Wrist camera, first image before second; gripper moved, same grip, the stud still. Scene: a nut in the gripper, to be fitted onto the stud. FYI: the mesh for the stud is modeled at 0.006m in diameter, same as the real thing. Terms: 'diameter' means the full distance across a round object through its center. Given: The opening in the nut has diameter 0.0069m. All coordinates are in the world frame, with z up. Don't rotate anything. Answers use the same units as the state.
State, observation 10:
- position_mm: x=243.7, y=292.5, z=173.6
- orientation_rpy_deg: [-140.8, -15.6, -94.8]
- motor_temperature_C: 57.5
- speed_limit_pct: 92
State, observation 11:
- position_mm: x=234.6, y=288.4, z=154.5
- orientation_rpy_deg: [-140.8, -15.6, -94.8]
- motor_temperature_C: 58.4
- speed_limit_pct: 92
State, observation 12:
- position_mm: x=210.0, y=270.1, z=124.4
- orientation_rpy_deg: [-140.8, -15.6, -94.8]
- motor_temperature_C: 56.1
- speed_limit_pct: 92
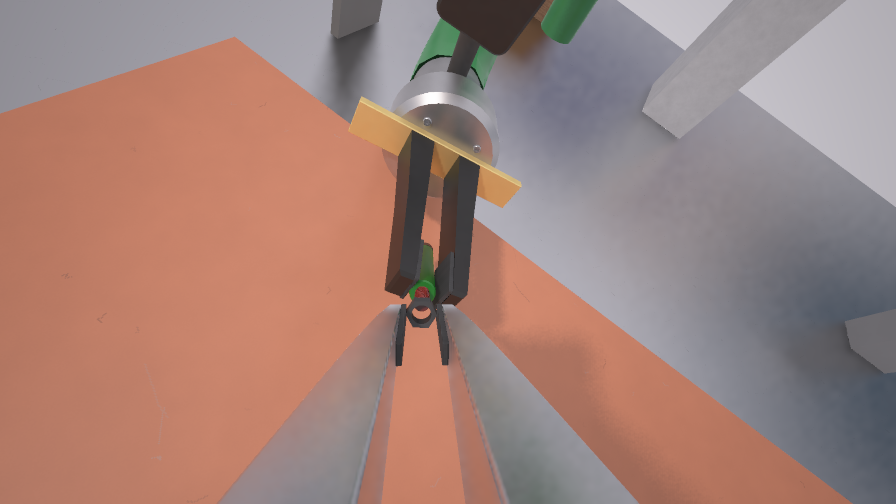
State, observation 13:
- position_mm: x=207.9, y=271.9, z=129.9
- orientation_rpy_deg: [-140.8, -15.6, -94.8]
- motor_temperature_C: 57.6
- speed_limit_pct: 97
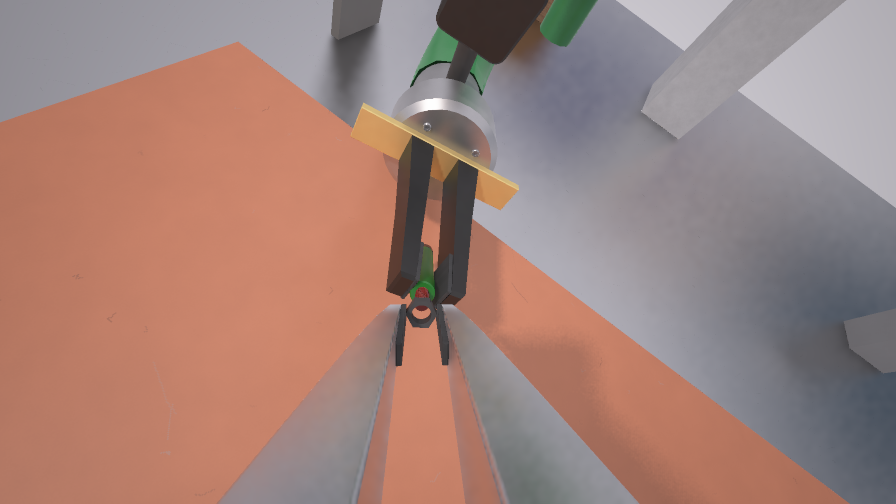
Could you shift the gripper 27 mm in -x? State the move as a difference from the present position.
x=-27.0, y=0.0, z=0.0

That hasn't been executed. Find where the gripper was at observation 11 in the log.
x=234.6, y=288.4, z=154.5

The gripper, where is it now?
x=207.9, y=271.9, z=129.9
